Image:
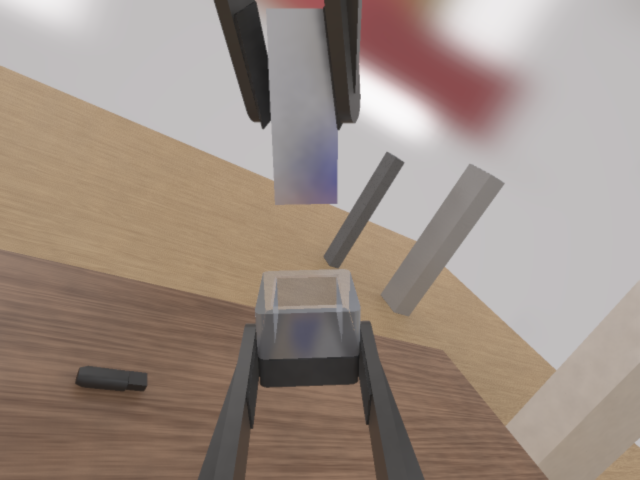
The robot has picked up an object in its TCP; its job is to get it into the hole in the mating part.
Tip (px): (305, 197)
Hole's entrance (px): (307, 288)
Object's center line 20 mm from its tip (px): (304, 128)
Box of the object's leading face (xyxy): [274, 190, 337, 204]
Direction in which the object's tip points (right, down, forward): [0.01, 0.95, 0.33]
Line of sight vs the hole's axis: 64.1°
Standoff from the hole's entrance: 25.7 mm
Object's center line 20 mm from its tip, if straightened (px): (304, 128)
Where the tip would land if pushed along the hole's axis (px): (307, 275)
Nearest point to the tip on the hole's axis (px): (305, 205)
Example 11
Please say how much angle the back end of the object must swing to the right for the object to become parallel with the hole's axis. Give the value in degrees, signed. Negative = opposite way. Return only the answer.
0.0
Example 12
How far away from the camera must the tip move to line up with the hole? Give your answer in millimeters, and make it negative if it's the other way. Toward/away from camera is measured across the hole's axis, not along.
-9.7
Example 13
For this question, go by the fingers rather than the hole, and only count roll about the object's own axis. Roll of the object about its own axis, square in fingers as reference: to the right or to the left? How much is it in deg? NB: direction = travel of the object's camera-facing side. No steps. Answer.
Right, 21.2°
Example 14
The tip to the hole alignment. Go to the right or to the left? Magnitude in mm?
Left, 0.1 mm
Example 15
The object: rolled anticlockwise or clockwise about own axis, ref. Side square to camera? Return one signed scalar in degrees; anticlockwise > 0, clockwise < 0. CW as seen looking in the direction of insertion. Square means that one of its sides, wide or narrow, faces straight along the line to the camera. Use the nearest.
0.5
